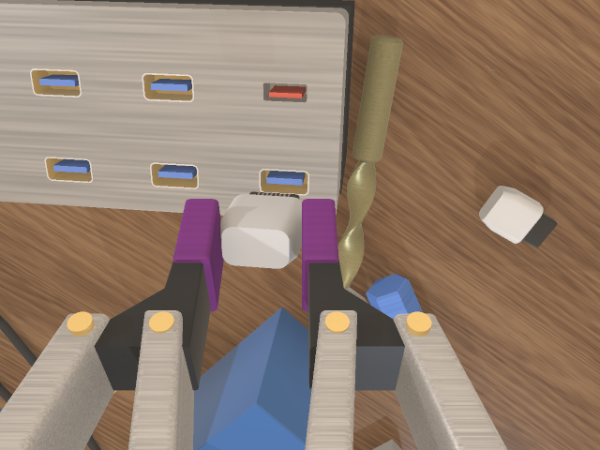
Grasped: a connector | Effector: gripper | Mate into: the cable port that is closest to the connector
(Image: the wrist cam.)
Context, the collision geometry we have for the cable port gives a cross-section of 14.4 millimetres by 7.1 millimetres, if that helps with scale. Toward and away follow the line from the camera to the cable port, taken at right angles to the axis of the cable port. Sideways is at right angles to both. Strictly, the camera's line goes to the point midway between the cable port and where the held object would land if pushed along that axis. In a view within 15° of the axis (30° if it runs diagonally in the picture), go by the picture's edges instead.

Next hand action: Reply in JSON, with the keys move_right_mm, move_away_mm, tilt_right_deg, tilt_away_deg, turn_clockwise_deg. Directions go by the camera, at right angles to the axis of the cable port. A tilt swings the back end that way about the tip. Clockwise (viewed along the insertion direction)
{"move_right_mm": 0.1, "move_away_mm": 0.2, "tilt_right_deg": 0, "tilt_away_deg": 0, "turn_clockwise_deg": 0}
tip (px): x=274, y=203
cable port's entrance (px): x=284, y=182
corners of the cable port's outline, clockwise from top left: x=260, y=169, x=307, y=172, x=307, y=194, x=260, y=191
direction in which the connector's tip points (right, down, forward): [0.12, -0.40, 0.91]
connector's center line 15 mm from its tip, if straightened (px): x=265, y=225
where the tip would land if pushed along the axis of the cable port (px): x=284, y=181
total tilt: 0°
